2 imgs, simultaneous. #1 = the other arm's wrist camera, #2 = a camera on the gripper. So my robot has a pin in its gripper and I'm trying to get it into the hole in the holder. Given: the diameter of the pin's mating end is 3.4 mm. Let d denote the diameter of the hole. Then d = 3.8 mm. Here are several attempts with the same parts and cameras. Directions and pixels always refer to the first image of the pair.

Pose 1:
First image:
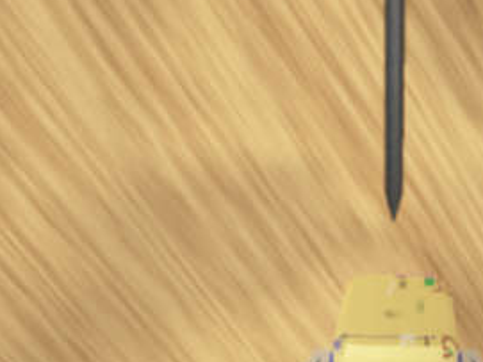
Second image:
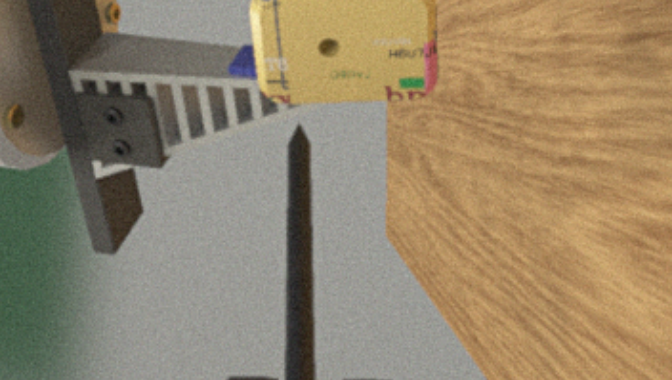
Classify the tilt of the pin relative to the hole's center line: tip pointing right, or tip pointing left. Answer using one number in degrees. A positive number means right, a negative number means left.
0
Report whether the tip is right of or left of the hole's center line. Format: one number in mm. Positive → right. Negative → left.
0
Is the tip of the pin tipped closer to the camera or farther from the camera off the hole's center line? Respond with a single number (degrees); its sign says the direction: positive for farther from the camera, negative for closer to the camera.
-4
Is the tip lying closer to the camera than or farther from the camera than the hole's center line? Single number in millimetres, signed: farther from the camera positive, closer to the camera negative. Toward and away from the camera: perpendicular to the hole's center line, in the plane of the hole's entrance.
-4
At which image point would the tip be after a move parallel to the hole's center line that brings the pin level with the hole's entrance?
x=393, y=323

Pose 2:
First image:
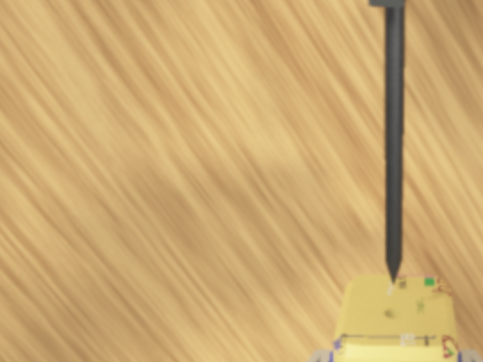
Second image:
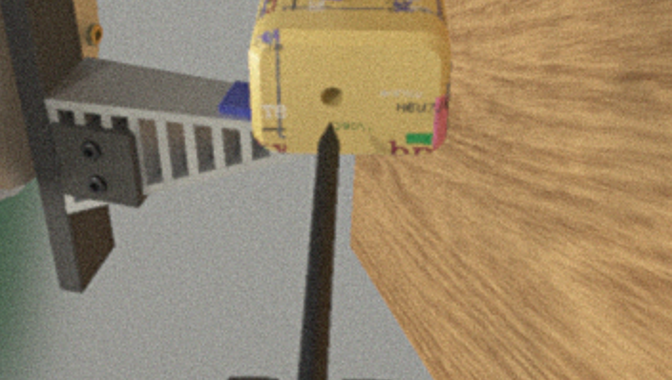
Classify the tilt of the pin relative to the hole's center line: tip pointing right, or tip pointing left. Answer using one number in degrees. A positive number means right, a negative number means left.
0
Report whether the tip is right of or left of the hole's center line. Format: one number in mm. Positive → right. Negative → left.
0
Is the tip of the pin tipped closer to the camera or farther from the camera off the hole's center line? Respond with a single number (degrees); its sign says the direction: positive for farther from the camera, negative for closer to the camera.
0
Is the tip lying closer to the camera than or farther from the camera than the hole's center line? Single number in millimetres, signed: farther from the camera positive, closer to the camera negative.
0
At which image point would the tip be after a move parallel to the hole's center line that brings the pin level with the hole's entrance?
x=393, y=313

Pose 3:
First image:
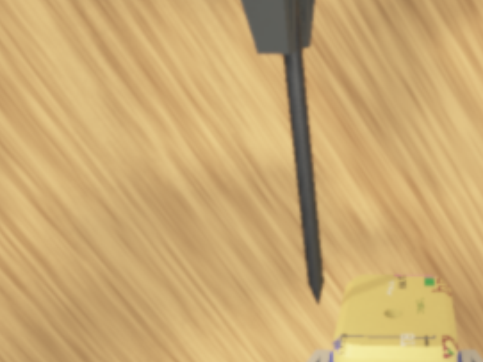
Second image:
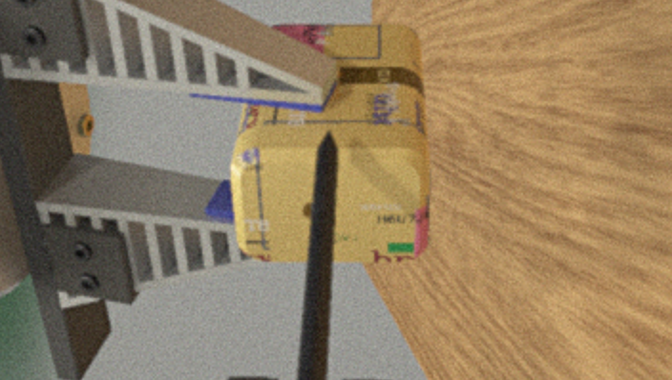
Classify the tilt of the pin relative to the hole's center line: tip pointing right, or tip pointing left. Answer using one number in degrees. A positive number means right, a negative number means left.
+2
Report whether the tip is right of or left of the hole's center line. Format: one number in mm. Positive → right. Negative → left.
-15
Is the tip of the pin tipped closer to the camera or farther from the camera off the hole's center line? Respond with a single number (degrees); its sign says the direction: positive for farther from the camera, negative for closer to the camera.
0
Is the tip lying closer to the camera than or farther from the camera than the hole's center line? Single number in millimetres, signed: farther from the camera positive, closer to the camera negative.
+5
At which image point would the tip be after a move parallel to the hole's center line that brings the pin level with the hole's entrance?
x=318, y=304

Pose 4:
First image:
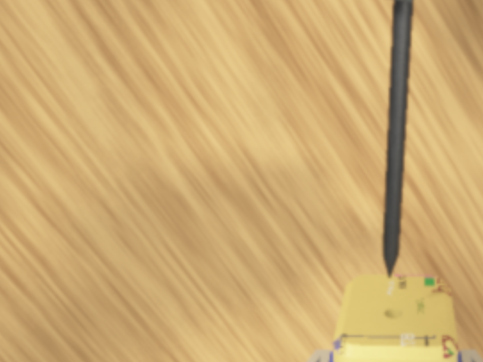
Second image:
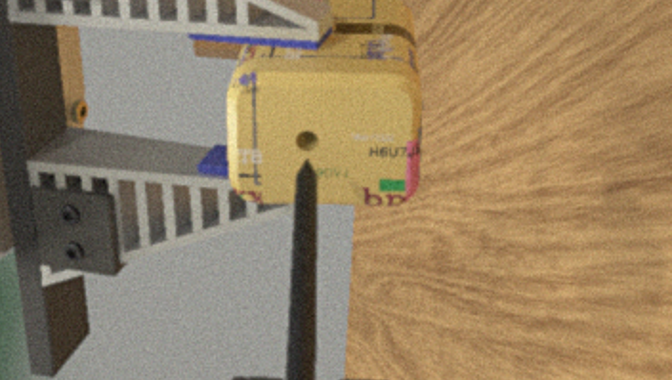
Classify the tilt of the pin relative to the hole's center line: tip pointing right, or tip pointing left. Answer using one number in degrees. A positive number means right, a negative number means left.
-2
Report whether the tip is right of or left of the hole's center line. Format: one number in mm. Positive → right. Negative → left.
-1
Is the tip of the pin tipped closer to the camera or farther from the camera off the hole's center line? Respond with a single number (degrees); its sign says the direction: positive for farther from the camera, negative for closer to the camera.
-3
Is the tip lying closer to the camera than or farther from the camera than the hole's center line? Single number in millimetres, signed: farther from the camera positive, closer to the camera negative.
+1
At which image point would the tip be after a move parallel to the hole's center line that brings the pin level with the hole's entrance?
x=389, y=311

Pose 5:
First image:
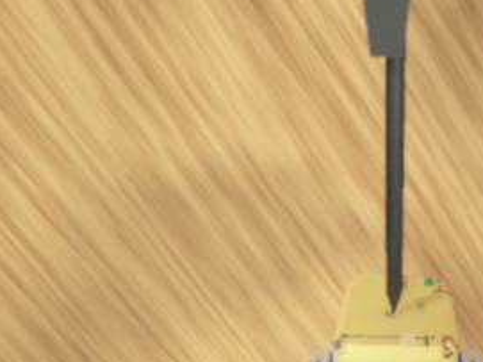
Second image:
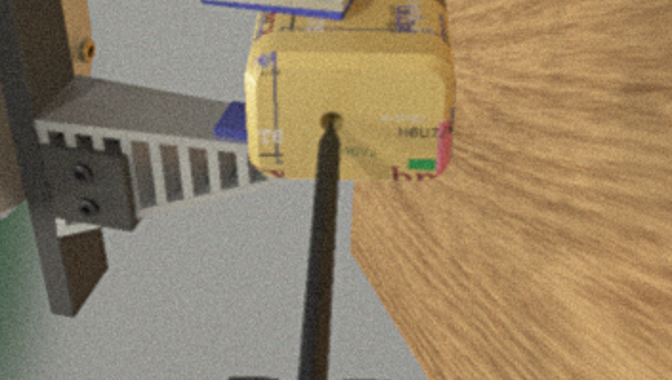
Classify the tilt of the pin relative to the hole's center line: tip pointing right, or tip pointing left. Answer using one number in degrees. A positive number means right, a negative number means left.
0
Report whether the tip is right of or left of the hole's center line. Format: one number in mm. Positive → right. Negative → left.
0
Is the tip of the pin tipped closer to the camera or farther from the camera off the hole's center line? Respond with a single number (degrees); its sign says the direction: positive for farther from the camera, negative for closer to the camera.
0
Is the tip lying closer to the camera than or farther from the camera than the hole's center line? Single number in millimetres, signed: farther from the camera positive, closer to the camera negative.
0
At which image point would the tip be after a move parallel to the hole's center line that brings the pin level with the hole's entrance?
x=393, y=313
